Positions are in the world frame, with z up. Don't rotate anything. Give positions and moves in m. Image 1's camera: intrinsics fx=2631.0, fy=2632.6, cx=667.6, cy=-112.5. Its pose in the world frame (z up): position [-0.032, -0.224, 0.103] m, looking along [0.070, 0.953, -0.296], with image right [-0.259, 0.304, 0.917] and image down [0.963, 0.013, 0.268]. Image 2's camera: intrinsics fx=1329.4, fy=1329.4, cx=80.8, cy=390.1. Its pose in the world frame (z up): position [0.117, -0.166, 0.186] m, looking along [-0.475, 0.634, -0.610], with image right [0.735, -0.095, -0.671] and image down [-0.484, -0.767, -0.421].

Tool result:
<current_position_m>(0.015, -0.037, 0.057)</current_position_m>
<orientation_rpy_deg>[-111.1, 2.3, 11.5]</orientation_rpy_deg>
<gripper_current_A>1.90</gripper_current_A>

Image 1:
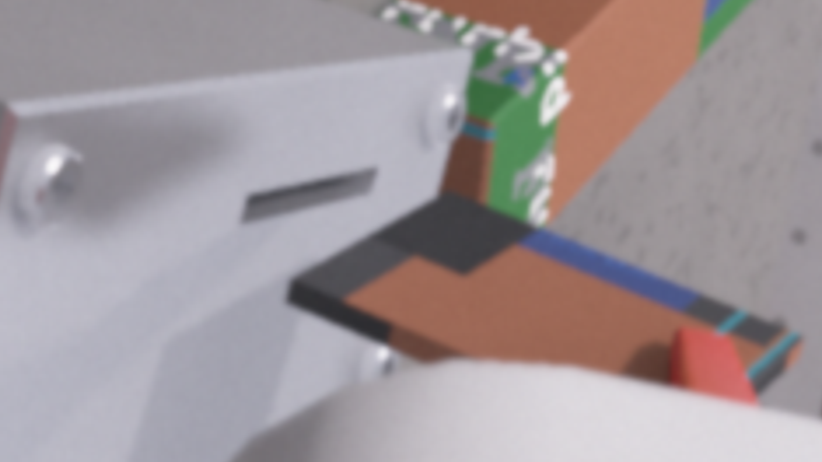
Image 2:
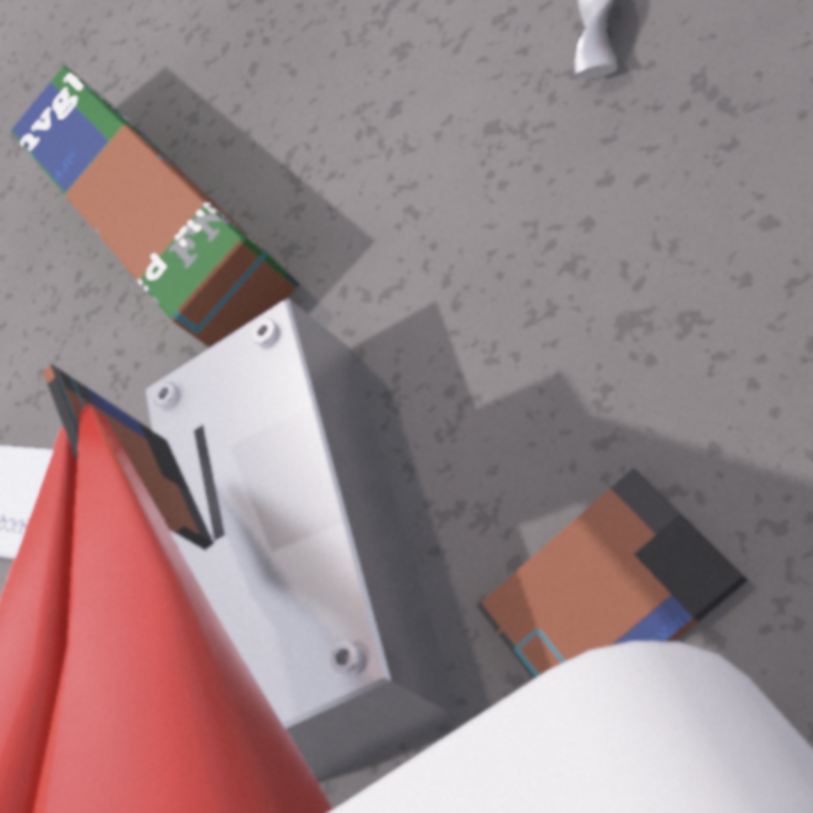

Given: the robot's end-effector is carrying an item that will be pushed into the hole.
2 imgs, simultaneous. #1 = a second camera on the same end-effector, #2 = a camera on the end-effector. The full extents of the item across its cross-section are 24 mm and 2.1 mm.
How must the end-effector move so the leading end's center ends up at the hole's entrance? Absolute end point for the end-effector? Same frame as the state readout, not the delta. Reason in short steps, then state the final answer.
Now at (0.015, -0.037, 0.057)
Move by (0.000, 0.007, -0.009)
x: 0.015 + 0.000 = 0.015
y: -0.037 + 0.007 = -0.030
z: 0.057 - 0.009 = 0.048
So: (0.015, -0.030, 0.048)
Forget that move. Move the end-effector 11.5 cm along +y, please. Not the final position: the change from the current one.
(0.000, 0.115, 0.000)
